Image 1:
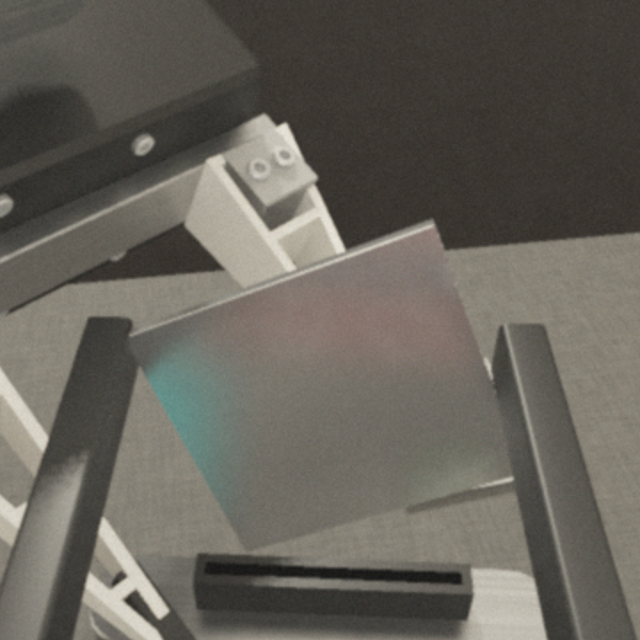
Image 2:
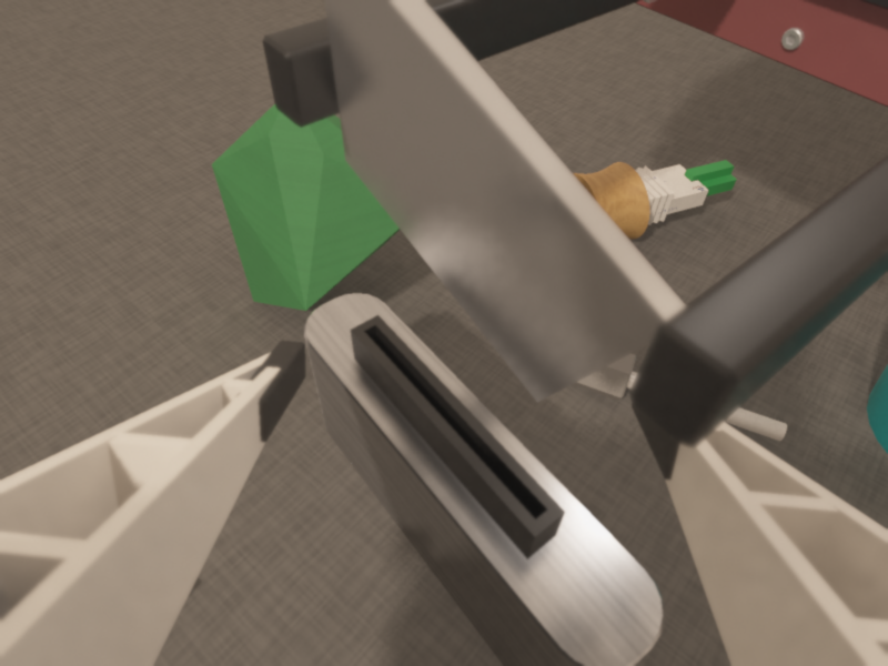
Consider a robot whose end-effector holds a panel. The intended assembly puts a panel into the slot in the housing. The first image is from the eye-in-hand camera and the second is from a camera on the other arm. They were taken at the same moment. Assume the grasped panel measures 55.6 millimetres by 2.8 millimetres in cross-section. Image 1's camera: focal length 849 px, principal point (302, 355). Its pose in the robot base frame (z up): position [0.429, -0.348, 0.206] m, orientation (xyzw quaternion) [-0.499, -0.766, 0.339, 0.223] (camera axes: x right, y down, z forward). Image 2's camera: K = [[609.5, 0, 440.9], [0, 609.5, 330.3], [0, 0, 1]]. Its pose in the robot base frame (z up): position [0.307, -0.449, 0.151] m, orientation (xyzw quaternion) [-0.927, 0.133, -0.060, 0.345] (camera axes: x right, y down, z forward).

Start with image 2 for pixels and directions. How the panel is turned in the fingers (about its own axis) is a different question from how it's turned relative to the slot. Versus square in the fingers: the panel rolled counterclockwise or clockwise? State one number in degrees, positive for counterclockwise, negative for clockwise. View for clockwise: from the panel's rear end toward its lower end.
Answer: -3
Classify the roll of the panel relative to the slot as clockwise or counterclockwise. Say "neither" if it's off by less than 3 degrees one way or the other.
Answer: neither
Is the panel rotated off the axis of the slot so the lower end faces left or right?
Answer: Left
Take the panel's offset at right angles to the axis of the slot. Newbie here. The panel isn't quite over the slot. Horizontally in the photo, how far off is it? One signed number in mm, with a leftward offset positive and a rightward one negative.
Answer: +1.3 mm
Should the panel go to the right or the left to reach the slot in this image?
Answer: The right
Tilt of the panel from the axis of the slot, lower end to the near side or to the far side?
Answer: Far side
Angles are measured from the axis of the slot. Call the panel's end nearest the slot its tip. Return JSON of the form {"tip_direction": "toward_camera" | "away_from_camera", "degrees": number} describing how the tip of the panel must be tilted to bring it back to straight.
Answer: {"tip_direction": "toward_camera", "degrees": 27}
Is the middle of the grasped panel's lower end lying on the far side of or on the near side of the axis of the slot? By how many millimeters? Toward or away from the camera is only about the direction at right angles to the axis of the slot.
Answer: 9.6 mm to the far side
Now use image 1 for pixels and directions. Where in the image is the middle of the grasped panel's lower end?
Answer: (379, 510)
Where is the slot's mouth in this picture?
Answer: (333, 573)
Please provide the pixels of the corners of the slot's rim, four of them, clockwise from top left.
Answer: (205, 561), (461, 572), (462, 584), (204, 574)
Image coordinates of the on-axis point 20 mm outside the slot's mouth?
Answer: (335, 516)
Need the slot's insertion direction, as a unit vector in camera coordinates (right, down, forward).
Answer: [0.00, 0.74, 0.67]
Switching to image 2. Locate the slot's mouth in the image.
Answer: (445, 410)
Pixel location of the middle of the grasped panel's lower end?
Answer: (444, 272)
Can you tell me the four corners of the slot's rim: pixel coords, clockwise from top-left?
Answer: (363, 331), (375, 324), (548, 509), (535, 519)
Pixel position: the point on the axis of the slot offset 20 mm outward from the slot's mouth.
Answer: (448, 348)
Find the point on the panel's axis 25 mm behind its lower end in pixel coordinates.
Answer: (460, 212)
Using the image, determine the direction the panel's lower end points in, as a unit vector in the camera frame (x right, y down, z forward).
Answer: [-0.09, 0.24, 0.97]
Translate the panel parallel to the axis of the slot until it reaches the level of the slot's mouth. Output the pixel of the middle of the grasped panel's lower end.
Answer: (441, 372)
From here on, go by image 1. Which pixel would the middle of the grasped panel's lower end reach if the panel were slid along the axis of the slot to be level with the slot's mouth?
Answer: (371, 595)
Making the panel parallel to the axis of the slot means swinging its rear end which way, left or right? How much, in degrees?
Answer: 24 degrees right
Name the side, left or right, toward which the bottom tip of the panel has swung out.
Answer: right
